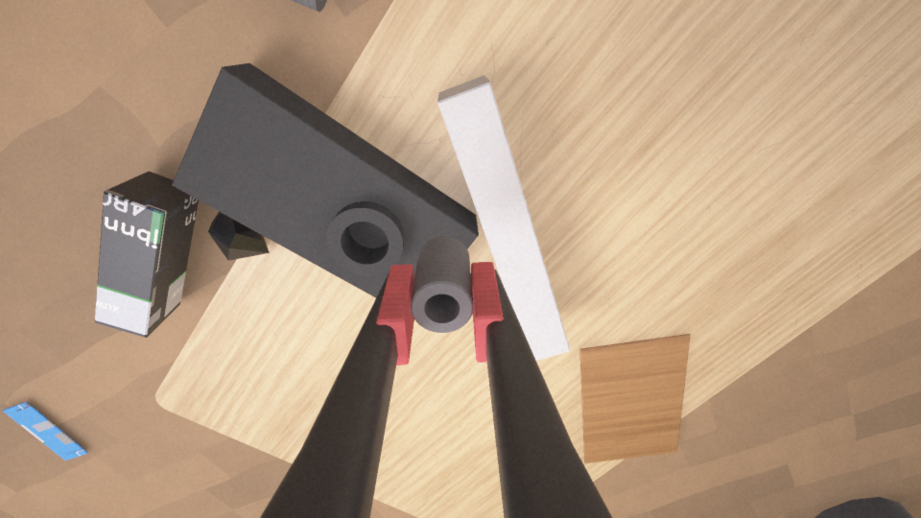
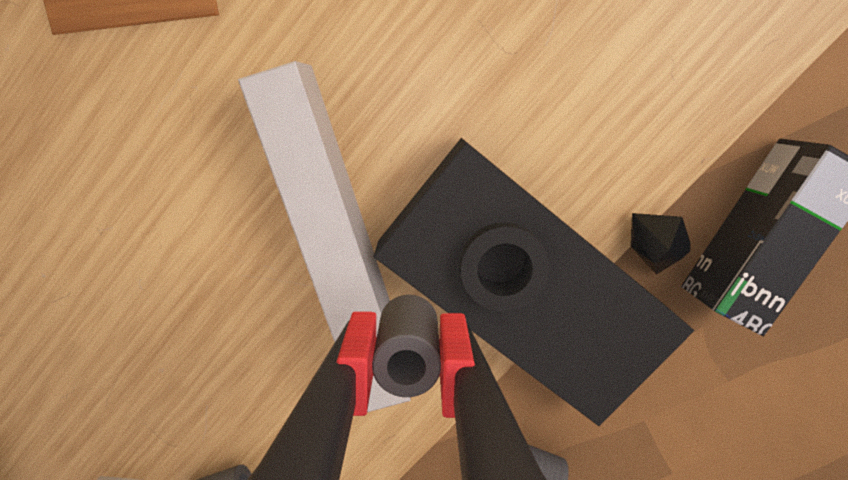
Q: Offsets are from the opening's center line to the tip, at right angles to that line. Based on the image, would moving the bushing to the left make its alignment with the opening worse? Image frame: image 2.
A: Yes

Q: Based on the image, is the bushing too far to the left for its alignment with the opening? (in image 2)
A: Yes

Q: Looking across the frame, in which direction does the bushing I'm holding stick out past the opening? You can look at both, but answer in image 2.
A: To the left.
